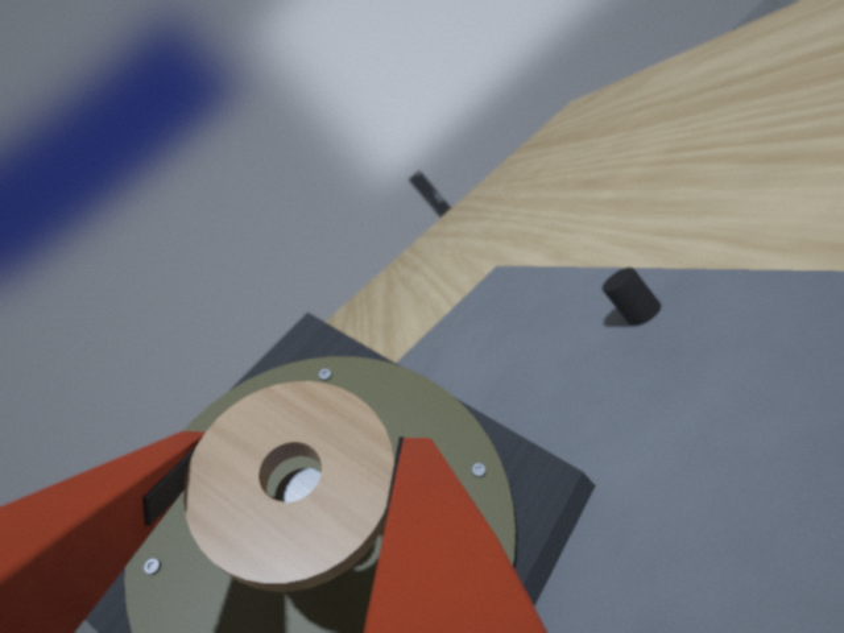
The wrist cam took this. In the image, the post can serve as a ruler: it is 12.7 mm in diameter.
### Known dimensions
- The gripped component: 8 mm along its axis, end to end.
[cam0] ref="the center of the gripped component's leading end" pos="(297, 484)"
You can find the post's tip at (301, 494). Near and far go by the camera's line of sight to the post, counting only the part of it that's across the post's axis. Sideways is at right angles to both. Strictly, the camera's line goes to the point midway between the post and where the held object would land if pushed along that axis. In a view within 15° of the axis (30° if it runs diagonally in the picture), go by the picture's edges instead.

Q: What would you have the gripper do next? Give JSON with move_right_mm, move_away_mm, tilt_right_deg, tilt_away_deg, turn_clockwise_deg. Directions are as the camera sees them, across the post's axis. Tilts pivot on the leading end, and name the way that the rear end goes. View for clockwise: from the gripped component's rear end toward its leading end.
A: {"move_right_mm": -0.1, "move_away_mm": -0.2, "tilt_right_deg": 0, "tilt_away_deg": 0, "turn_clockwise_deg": 0}
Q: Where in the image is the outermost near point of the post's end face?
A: (313, 516)
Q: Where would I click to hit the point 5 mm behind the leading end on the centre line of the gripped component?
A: (292, 476)
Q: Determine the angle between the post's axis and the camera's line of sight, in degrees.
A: 23°
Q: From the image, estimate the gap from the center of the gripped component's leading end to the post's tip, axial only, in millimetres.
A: 6 mm
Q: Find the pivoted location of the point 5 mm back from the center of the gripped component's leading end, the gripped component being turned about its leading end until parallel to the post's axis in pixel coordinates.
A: (292, 476)
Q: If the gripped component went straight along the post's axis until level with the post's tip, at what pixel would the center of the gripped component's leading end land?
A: (301, 493)
